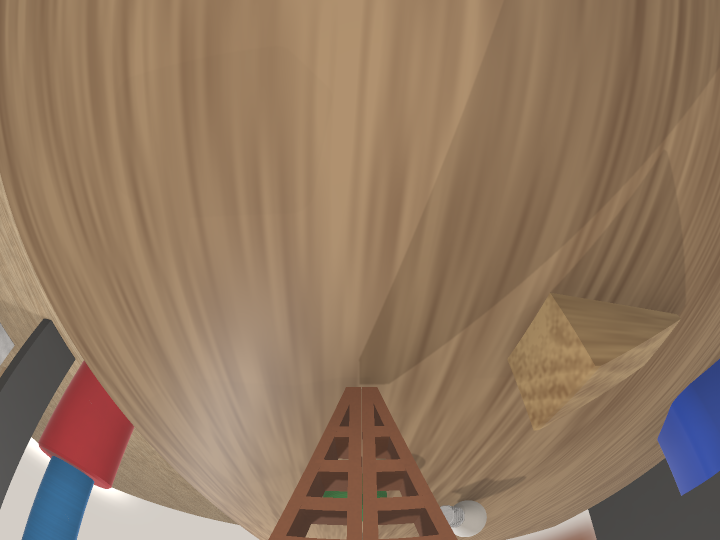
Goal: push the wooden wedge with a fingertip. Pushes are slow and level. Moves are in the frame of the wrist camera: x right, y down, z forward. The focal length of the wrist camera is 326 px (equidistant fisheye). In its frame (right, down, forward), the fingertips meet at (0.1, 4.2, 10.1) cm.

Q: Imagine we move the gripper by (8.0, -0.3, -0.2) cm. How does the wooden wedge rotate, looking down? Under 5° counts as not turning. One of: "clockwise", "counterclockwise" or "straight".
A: straight

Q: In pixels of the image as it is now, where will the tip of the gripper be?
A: (574, 374)

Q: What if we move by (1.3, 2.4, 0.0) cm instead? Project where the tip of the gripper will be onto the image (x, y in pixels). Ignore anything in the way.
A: (397, 457)

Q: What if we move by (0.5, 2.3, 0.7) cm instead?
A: (374, 448)
